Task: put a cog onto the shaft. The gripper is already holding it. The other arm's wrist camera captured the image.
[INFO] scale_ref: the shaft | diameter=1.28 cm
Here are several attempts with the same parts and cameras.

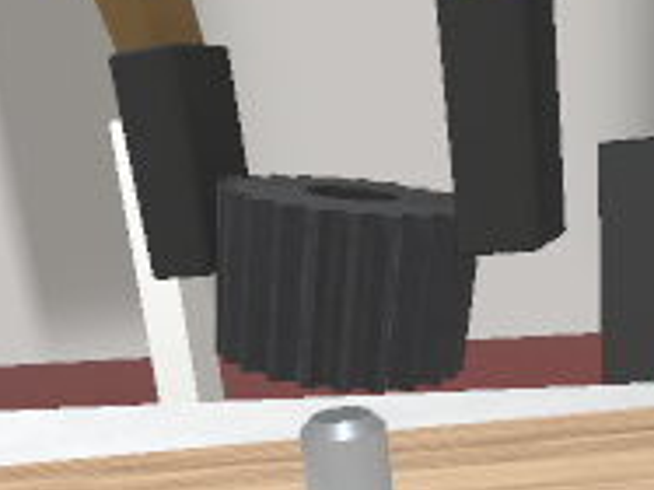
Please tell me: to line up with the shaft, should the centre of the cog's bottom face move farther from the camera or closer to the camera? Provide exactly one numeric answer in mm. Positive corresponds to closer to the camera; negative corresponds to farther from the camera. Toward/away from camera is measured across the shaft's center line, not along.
2

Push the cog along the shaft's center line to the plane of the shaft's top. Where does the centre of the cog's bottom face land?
(346, 410)

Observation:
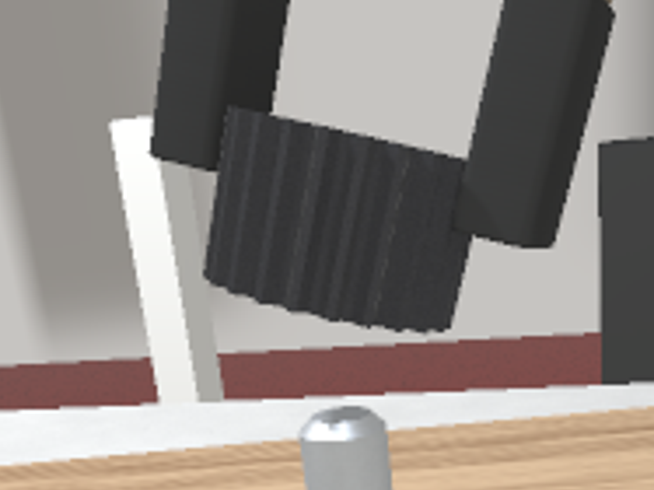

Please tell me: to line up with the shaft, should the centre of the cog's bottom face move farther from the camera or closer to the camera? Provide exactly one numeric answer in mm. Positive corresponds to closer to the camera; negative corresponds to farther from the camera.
3

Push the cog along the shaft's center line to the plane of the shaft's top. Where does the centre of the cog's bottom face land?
(340, 409)

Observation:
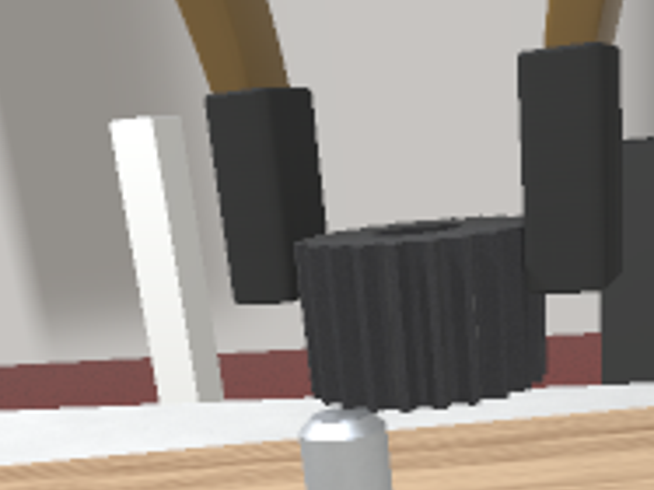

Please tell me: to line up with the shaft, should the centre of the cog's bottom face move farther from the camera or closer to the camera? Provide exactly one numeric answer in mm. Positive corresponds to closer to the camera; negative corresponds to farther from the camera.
8

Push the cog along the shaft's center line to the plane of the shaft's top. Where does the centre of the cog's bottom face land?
(429, 392)

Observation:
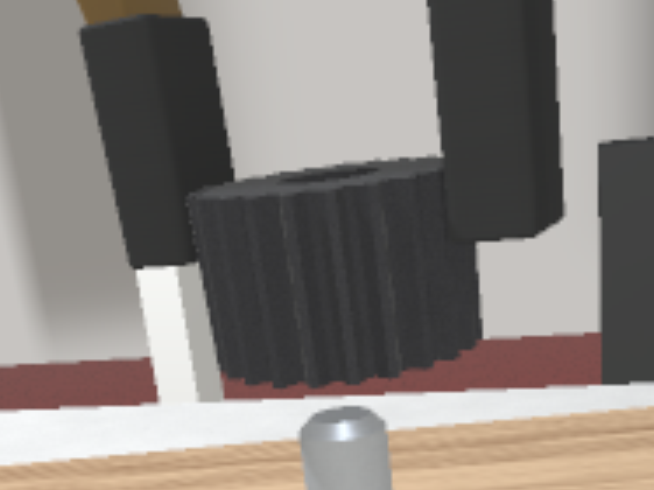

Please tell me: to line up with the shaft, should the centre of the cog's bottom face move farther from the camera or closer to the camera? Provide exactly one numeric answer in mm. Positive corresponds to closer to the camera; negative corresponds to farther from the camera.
-6

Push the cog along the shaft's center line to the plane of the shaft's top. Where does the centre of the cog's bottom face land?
(358, 424)

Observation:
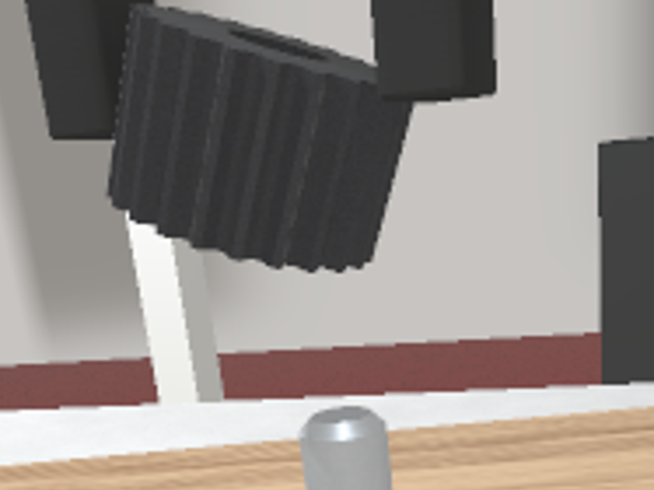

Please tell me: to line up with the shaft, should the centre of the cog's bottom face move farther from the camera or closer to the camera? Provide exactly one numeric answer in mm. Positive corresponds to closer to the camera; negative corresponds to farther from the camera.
-1

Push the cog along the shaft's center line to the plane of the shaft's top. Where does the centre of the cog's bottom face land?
(272, 424)

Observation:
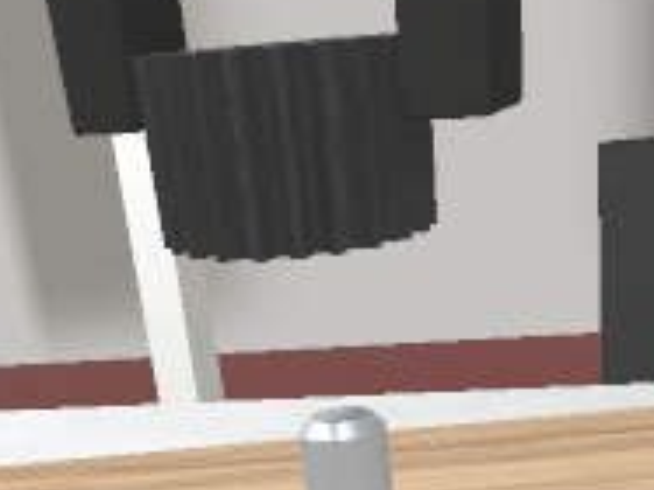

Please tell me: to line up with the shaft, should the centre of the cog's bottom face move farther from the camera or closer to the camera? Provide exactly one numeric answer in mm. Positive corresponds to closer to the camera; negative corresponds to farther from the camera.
-4

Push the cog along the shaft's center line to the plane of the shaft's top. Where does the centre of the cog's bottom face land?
(324, 424)
